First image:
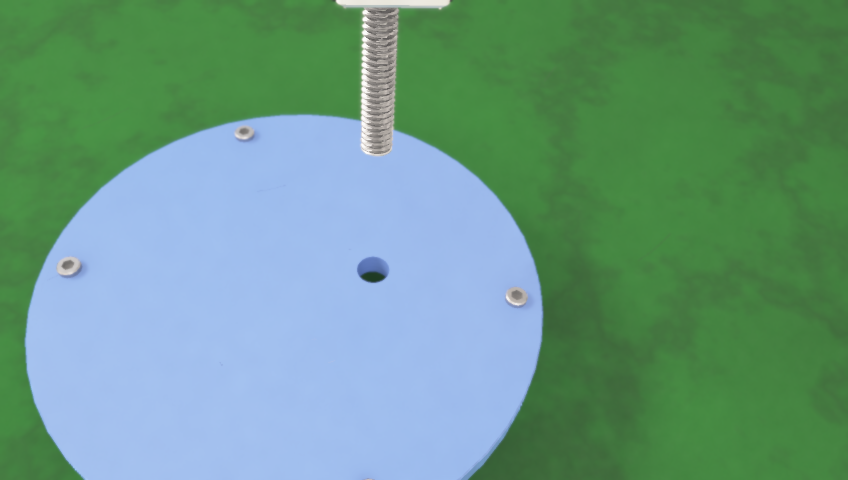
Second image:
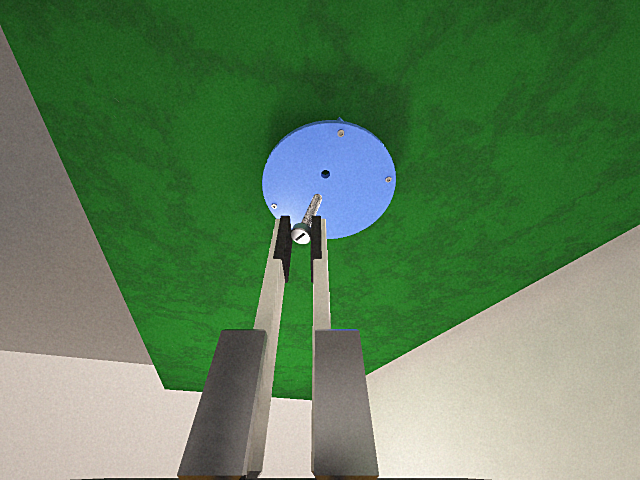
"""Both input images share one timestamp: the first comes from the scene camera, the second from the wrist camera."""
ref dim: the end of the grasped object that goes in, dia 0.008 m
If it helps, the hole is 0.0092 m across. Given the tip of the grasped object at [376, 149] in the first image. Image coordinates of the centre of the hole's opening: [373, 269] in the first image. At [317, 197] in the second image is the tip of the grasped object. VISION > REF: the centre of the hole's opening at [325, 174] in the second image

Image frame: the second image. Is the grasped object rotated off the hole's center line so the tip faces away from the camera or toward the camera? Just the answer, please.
Away

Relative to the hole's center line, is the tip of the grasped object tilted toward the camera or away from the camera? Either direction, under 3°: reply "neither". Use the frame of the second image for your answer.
neither

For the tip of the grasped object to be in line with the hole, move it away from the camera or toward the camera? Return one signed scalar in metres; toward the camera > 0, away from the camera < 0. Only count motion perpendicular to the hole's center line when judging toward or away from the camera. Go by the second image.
-0.0008

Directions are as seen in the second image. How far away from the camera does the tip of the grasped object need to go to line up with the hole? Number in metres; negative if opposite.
0.0008

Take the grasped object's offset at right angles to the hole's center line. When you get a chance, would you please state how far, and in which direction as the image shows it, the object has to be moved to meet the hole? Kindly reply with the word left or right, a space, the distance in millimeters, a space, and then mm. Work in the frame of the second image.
right 7.6 mm

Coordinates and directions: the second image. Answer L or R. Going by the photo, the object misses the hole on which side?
L

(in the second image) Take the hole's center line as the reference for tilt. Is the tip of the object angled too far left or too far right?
Too far right

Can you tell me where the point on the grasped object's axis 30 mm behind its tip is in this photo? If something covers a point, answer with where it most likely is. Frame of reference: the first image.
[380, 31]

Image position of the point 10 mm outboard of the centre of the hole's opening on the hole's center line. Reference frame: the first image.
[374, 248]

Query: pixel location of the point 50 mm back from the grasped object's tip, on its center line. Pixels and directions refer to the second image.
[300, 235]

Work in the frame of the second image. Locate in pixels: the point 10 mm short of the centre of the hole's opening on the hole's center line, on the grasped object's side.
[325, 179]

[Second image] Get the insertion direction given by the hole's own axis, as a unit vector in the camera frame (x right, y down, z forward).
[0.00, -0.69, 0.72]

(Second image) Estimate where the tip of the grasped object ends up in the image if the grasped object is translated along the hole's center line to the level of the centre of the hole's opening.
[317, 173]

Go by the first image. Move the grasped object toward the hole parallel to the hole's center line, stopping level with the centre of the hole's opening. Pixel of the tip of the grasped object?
[372, 248]
